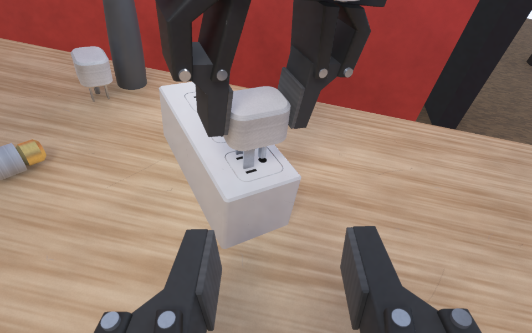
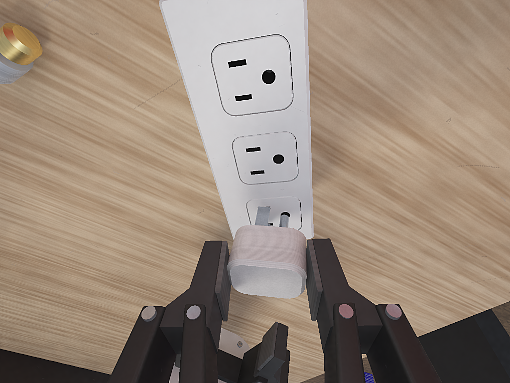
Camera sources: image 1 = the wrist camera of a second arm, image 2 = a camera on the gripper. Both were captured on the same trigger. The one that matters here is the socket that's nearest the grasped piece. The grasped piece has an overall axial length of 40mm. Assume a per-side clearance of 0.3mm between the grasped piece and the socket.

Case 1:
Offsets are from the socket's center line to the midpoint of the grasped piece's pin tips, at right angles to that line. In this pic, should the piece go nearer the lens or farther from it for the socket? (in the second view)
Farther

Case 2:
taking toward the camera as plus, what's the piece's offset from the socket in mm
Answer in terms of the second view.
+1 mm

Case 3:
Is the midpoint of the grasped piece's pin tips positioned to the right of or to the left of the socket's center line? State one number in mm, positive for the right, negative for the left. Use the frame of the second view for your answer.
0

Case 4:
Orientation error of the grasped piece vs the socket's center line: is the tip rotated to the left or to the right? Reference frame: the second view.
right

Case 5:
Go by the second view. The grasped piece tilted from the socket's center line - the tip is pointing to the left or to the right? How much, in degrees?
4° right

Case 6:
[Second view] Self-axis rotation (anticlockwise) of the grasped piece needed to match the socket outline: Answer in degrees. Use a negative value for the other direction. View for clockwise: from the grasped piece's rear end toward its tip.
6

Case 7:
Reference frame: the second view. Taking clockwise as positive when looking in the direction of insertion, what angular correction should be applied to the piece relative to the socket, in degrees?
-6°
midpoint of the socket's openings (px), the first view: x=254, y=162
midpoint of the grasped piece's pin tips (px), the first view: x=252, y=158
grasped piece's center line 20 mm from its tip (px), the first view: x=253, y=131
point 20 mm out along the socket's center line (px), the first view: x=257, y=135
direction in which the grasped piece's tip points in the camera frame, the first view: [-0.06, 0.71, 0.70]
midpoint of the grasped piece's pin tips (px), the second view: x=273, y=216
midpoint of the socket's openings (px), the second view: x=274, y=216
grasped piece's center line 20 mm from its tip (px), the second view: x=270, y=245
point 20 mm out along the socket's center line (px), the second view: x=274, y=244
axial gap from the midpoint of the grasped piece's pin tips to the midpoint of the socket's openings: 2 mm
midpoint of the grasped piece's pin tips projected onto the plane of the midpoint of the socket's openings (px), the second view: x=273, y=214
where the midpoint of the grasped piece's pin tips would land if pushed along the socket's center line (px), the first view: x=252, y=160
